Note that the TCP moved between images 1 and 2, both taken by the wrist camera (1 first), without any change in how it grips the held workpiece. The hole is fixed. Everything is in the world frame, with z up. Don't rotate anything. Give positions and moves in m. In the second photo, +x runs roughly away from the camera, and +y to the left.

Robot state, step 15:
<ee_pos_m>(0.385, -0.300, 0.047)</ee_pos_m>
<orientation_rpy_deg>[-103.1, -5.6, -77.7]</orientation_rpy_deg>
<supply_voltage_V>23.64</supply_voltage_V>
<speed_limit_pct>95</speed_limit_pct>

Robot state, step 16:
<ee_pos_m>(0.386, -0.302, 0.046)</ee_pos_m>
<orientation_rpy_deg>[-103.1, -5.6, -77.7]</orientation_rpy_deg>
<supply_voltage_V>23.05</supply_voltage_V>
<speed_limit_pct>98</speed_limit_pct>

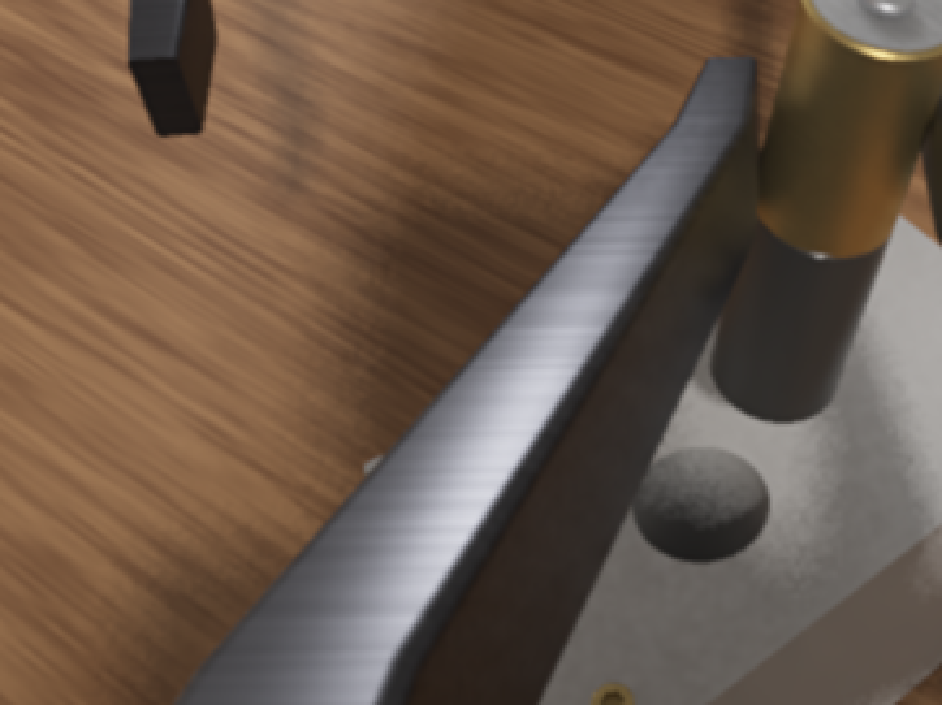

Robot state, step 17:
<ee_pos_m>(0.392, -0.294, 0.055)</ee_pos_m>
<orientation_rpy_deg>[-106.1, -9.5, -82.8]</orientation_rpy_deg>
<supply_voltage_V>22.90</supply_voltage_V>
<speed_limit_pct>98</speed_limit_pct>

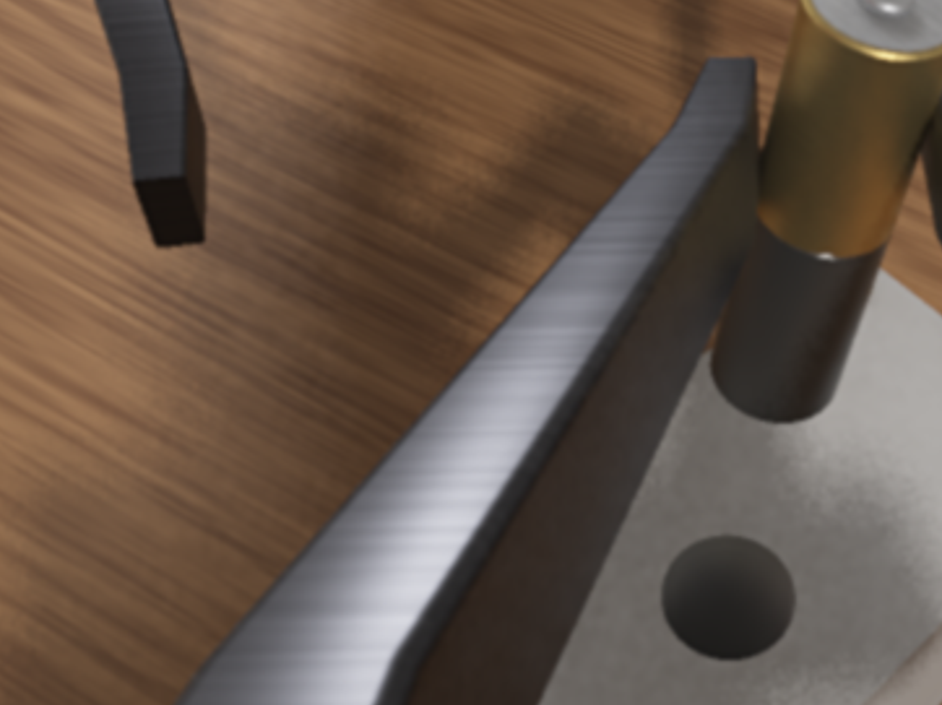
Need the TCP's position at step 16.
(0.386, -0.302, 0.046)
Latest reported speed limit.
98%
